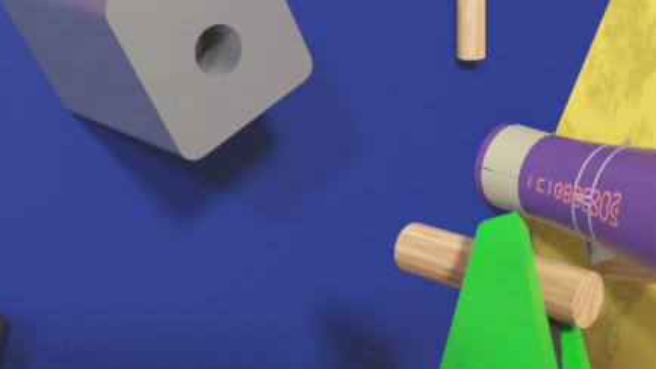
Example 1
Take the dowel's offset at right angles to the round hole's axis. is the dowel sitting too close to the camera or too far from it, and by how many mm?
too far from the camera, 22 mm

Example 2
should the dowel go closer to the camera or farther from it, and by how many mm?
closer to the camera, 22 mm

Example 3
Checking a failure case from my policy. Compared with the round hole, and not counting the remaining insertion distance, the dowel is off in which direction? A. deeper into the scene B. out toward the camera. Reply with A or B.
A

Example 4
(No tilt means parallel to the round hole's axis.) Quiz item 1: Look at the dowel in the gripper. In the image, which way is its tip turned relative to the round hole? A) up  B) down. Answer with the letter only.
B

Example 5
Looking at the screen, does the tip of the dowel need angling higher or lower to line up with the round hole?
Higher

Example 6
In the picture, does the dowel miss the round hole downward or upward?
It misses downward in the picture.

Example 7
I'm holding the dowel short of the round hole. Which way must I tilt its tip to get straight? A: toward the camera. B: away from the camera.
B

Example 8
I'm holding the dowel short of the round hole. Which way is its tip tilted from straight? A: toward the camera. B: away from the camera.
A

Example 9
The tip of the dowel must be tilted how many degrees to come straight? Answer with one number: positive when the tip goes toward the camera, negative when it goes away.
-3°
